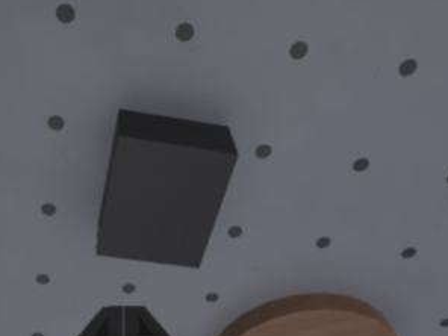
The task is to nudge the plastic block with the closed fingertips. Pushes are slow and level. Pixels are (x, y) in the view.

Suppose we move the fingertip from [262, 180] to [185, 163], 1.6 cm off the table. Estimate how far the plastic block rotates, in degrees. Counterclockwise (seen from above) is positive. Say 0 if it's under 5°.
30
